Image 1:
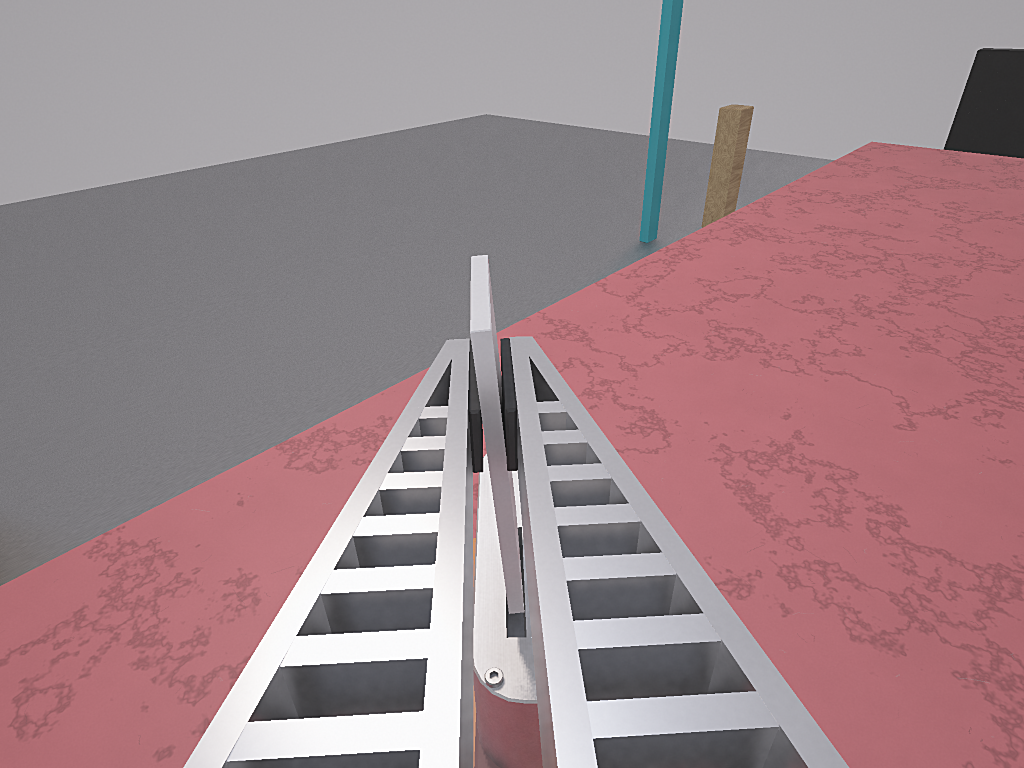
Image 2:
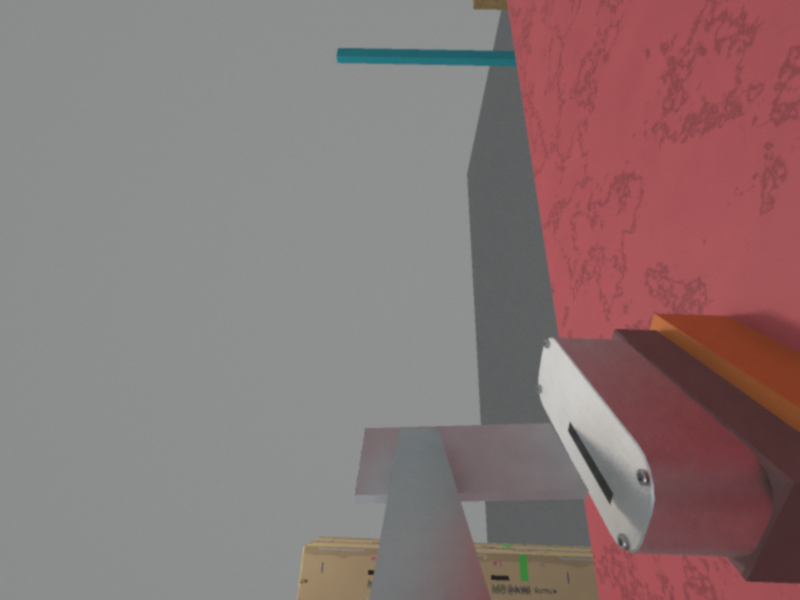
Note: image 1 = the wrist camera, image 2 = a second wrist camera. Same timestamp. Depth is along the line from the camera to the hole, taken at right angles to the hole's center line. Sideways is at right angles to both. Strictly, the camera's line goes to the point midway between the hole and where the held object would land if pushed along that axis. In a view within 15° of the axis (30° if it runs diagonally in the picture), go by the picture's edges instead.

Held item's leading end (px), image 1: (512, 556)
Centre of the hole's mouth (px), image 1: (514, 577)
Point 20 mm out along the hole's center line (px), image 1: (513, 521)
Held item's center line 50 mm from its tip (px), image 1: (493, 395)
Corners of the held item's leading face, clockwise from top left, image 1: (503, 509), (516, 507), (524, 612), (509, 614)
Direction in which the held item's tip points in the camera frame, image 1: [0.08, 0.83, 0.54]
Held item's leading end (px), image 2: (566, 456)
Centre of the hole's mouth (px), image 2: (587, 458)
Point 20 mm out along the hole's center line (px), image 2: (531, 456)
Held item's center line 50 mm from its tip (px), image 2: (427, 460)
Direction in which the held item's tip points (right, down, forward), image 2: [1.00, -0.04, -0.03]
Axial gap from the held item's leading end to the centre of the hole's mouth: 6.9 mm
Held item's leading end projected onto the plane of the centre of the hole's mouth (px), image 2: (586, 457)
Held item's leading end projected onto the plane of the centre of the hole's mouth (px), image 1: (513, 574)
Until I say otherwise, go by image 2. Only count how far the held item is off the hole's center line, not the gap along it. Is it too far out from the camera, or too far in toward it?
Too far out from the camera, 0.9 mm.
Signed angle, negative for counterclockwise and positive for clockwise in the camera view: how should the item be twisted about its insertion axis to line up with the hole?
2°
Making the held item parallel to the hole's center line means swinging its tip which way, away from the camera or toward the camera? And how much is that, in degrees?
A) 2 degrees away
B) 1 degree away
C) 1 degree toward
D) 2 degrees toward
A
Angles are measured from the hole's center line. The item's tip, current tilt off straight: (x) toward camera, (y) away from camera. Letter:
x
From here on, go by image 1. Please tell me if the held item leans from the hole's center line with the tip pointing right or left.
Right
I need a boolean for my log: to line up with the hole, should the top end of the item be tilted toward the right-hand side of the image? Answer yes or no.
yes
